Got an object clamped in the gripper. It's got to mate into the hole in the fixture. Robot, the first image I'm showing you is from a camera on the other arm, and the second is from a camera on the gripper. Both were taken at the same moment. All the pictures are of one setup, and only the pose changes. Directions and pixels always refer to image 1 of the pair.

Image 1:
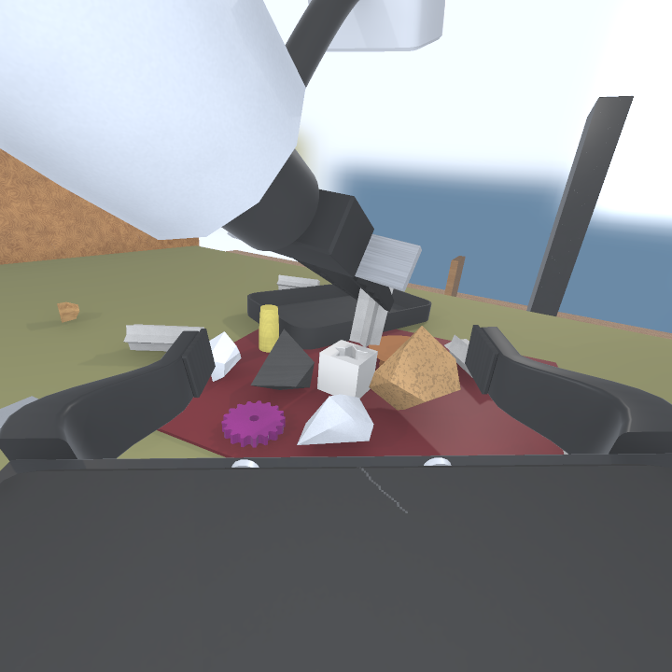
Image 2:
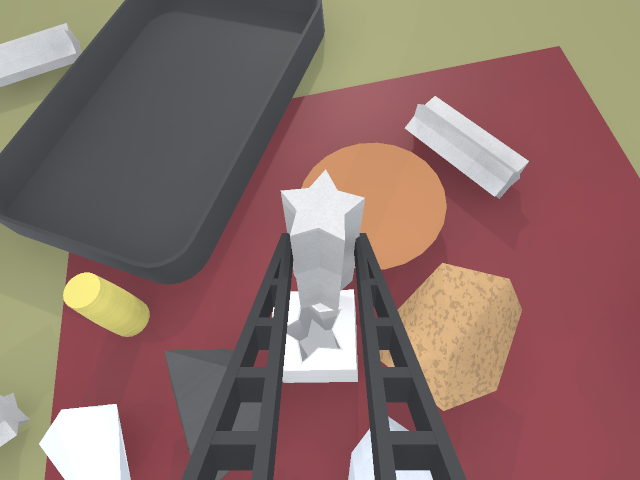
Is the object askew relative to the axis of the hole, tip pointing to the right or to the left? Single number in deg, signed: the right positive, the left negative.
-5
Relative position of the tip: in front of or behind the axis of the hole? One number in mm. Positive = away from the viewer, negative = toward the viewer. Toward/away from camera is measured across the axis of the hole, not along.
14.4
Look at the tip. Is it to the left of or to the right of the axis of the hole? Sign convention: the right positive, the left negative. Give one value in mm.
12.1
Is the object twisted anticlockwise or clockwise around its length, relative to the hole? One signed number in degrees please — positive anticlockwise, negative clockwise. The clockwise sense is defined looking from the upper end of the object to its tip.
-24
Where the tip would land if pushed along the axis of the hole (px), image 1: (363, 346)

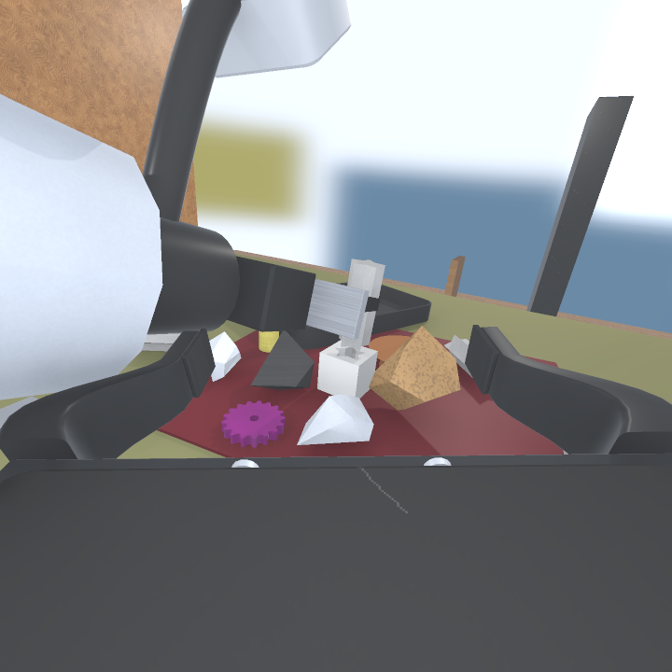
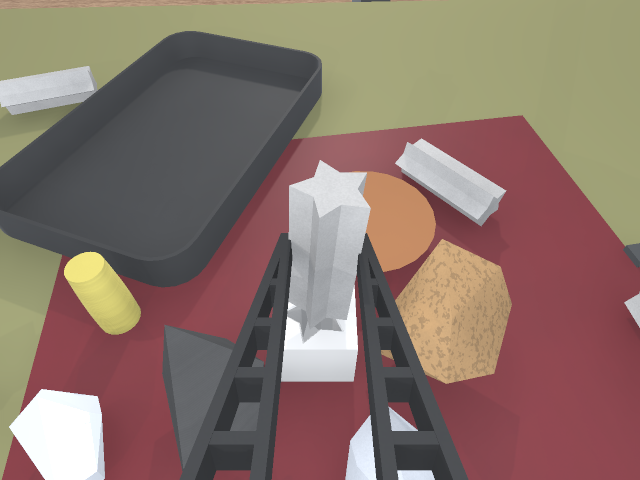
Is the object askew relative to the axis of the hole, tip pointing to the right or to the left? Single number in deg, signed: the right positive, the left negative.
-4
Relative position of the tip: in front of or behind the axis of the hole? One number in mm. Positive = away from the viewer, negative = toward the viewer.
-1.2
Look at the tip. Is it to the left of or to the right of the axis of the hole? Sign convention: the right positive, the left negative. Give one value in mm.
2.3
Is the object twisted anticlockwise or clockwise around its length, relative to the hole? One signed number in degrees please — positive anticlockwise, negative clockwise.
0
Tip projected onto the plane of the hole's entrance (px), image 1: (351, 352)

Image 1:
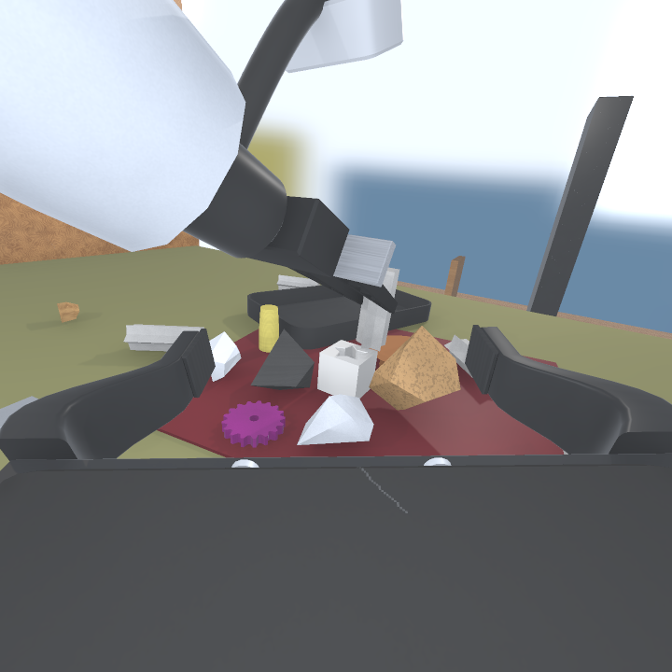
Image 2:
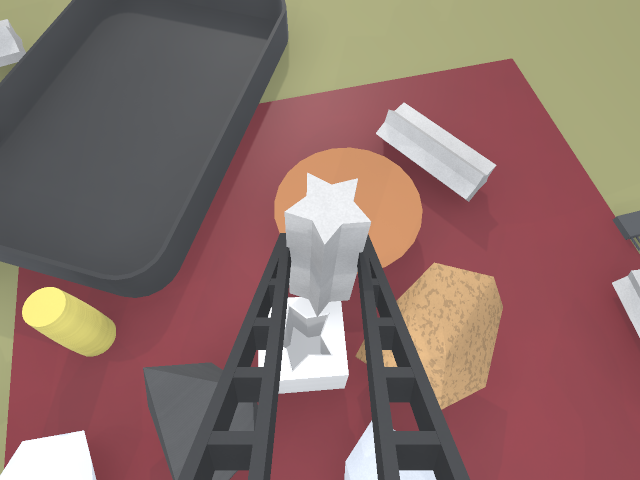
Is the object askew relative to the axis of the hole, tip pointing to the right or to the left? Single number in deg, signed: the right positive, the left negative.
-2
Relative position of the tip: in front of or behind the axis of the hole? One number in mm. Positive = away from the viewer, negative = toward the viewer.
15.0
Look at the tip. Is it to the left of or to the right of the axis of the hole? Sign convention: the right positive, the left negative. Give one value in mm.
18.2
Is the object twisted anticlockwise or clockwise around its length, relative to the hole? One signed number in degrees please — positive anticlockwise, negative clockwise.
7
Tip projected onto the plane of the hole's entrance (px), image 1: (370, 347)

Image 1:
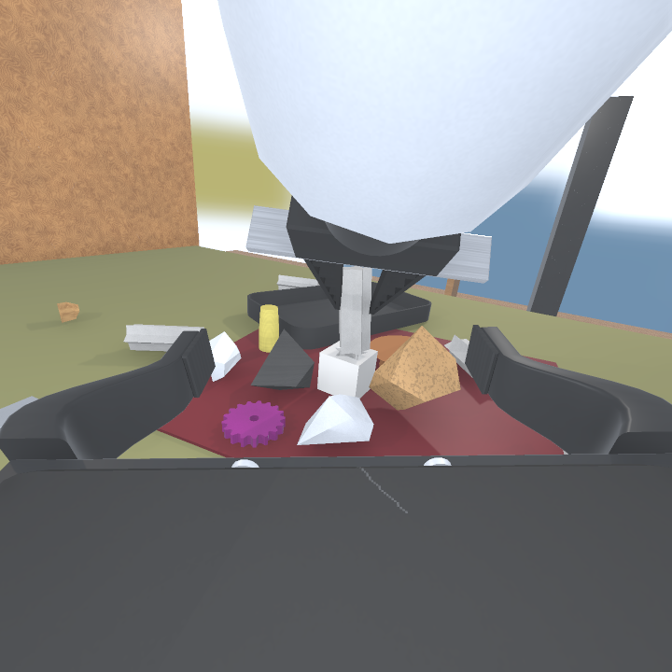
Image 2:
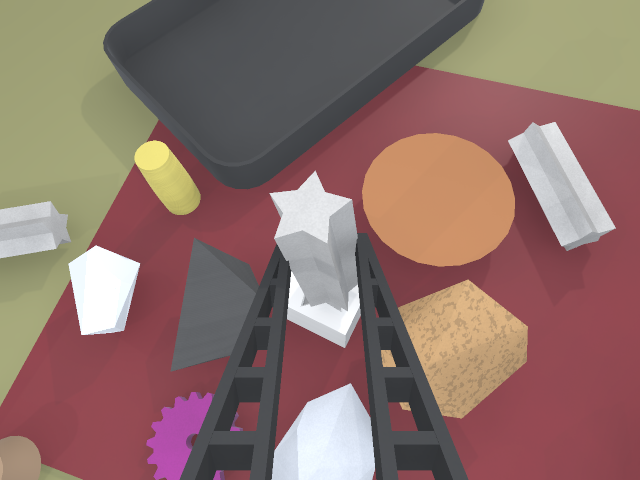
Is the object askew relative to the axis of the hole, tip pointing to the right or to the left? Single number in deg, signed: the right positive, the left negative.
6
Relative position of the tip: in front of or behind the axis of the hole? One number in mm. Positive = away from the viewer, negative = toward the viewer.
-2.5
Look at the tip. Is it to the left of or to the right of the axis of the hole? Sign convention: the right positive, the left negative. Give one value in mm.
3.7
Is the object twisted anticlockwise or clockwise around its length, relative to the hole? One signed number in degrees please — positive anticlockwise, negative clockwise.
-1
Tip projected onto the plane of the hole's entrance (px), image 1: (353, 353)

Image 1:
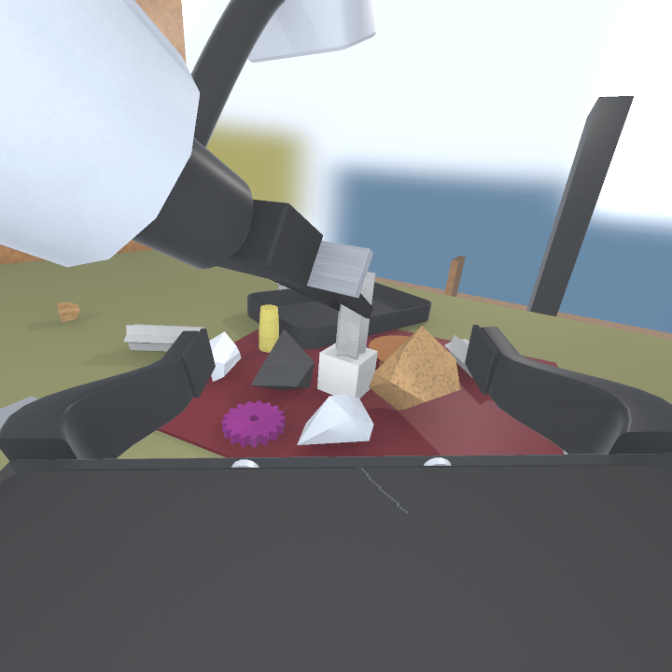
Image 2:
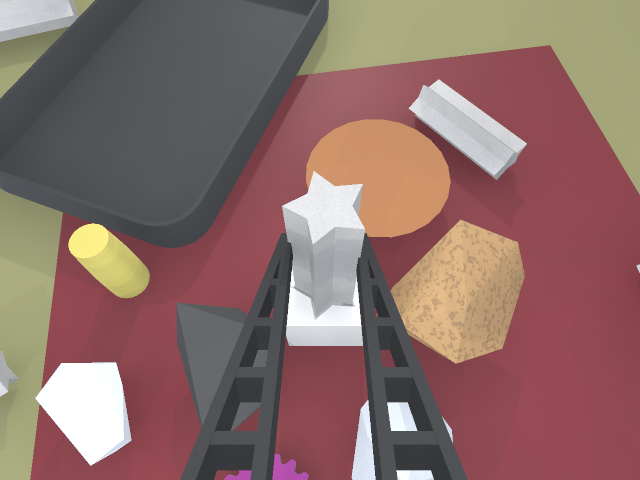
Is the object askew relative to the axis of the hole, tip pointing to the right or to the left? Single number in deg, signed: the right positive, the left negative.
0
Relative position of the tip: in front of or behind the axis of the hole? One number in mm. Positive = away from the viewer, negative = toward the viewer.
0.0
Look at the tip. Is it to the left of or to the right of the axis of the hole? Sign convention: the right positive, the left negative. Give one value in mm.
0.0
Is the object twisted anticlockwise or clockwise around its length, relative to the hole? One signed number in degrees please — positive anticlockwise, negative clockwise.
0
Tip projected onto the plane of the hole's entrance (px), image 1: (349, 351)

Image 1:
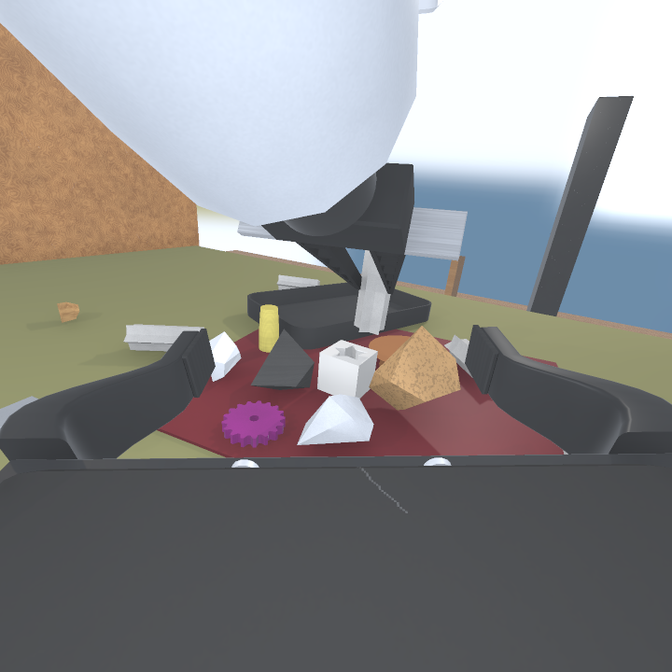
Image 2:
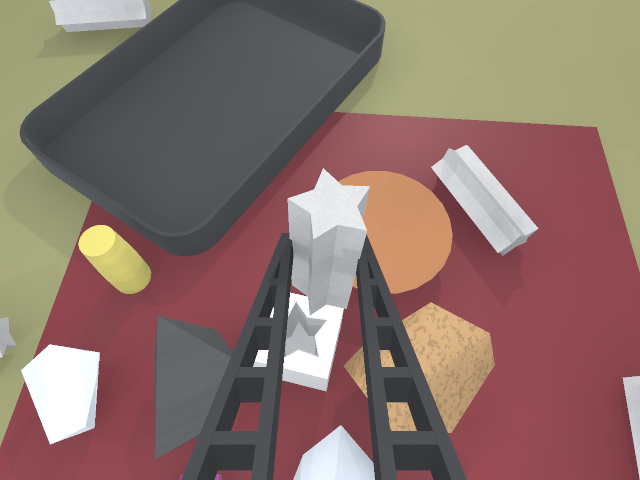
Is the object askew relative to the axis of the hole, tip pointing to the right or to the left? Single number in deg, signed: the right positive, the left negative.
-2
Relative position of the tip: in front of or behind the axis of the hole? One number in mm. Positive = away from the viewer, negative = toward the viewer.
12.1
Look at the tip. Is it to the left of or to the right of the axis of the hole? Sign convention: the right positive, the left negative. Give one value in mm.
14.9
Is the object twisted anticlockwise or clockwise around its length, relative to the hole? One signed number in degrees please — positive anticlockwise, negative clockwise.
7
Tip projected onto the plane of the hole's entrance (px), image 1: (366, 348)
